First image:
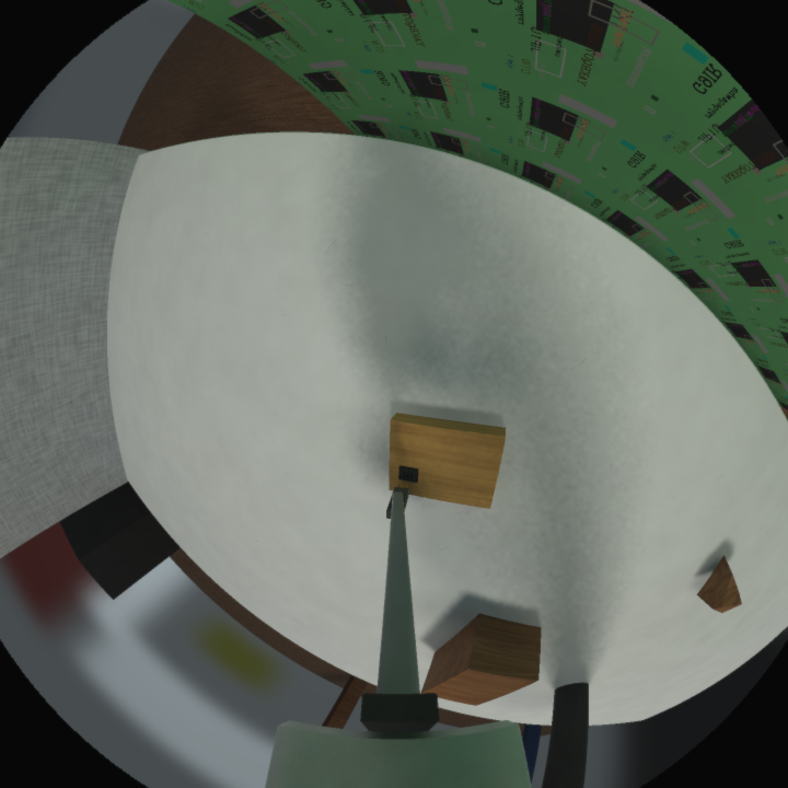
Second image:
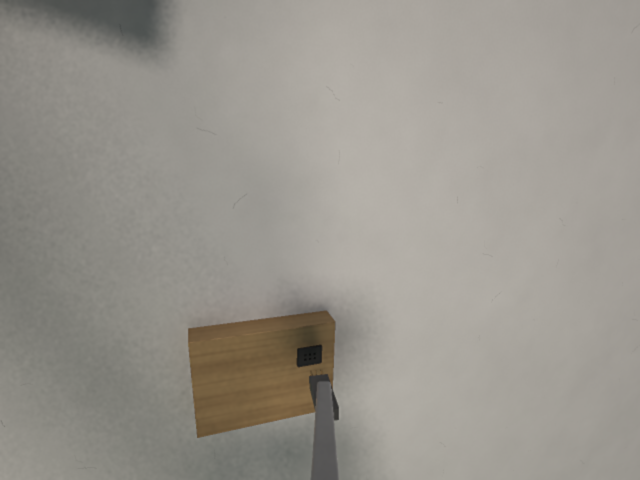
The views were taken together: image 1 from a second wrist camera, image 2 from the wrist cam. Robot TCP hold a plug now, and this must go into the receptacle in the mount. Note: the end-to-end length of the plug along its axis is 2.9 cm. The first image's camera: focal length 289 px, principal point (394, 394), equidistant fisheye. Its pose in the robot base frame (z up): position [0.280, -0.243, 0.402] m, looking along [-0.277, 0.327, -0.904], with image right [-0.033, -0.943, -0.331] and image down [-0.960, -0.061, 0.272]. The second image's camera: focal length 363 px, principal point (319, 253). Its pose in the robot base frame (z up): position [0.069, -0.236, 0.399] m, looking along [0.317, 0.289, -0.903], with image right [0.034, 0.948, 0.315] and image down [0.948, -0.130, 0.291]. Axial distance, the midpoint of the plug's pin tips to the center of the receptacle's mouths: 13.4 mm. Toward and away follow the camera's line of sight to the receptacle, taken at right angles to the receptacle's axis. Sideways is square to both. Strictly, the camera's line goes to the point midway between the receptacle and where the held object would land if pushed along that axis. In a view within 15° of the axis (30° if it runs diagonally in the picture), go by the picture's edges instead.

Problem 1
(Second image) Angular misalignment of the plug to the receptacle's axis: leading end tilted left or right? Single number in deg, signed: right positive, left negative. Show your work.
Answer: Leading end at (316, 372)
10 mm back along its center line: (320, 386)
If it were straight, that would be at (323, 385)
The difference has a component of 2.8 px left
At about 2.26 px/mm, that's 2.8 / 2.26 = 1.2 mm
Its tail end leans asin(1.2 / 10) = 7° that way, so its leading end points right
So: 7
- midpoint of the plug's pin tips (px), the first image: (403, 486)
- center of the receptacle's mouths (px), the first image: (408, 474)
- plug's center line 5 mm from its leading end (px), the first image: (402, 490)
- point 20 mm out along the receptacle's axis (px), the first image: (398, 491)
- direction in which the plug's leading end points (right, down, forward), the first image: [0.20, -0.29, 0.94]
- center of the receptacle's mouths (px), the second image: (310, 356)
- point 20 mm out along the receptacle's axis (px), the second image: (322, 380)
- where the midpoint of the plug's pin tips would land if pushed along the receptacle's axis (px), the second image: (308, 357)
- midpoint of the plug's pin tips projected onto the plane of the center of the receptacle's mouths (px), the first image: (409, 475)
